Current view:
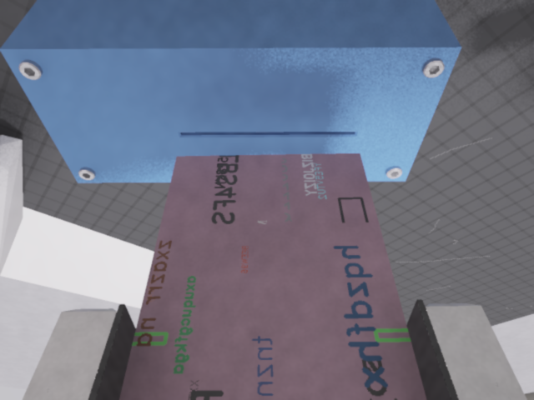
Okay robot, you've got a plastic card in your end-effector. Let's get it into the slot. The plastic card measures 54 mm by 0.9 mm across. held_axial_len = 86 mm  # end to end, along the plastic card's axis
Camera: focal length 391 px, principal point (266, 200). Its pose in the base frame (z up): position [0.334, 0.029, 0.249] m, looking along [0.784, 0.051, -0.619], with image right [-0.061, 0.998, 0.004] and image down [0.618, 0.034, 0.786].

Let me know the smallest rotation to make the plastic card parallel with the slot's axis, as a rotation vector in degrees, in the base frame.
[0, 6, 0]

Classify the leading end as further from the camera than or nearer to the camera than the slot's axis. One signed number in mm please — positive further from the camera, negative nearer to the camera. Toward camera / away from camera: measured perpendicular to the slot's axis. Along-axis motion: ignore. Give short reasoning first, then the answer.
Leading end at (268, 155), slot at (268, 134)
Gap along the axis ≈ 9.2 mm
Pushed straight in, it lands at (268, 134)
Its miss has a component of 0.3 px nearer to the camera
Scale that way ≈ 2.42 px/mm
Offset = 0.3 / 2.42 = 0.1 mm
Answer: -0.1

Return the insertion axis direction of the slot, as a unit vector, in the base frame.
[0.00, 0.00, -1.00]

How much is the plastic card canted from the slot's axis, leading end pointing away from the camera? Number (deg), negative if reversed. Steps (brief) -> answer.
If it were straight, the plastic card would be seen about 45° from end-on
It's seen about 40° from end-on
Its tail end leans 45 - 40 = 5° nearer to the camera, so its leading end points further from the camera
Answer: 5
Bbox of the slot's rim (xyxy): [183, 132, 352, 136]
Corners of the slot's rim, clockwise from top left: (183, 133), (352, 132), (351, 135), (184, 136)
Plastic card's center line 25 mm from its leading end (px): (269, 219)
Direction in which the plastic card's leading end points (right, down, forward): [-0.01, -0.72, 0.69]
